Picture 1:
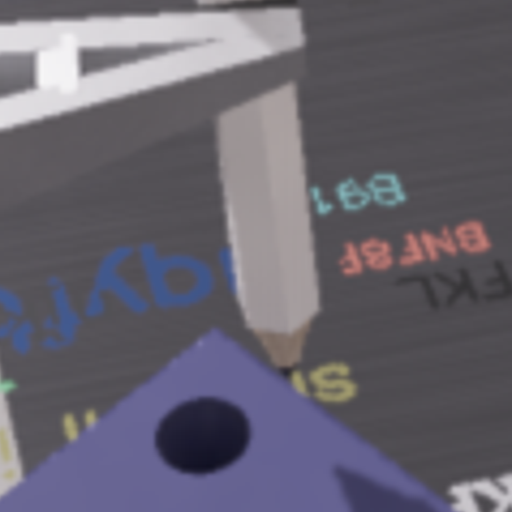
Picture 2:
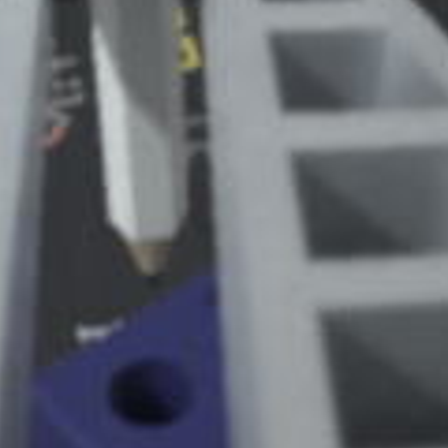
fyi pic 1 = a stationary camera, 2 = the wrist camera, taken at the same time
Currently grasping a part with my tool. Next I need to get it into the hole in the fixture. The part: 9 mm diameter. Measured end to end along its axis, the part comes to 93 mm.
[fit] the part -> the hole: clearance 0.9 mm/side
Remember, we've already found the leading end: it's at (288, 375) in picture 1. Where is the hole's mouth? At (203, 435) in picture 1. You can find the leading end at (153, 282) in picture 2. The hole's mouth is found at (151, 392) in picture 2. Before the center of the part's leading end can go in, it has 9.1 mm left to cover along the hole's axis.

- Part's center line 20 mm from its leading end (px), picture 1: (272, 251)
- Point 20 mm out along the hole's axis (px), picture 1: (184, 316)
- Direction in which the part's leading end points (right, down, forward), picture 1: [0.07, 0.78, 0.62]
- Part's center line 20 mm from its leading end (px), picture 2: (145, 163)
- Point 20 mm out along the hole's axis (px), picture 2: (143, 285)
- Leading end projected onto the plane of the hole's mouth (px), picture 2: (156, 329)
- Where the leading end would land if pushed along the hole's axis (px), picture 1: (295, 428)
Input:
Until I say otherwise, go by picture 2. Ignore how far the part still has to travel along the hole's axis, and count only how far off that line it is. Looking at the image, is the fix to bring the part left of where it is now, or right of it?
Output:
The fix is to bring it left.
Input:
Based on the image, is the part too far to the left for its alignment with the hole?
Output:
No
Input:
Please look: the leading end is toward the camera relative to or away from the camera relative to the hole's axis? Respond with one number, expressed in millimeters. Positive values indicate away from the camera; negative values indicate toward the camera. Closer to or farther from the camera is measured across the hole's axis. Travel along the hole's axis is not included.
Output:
10.2
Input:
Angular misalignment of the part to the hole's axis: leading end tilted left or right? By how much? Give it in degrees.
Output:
0.0°
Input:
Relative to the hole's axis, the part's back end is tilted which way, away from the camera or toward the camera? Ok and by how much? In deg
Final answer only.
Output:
0.0°
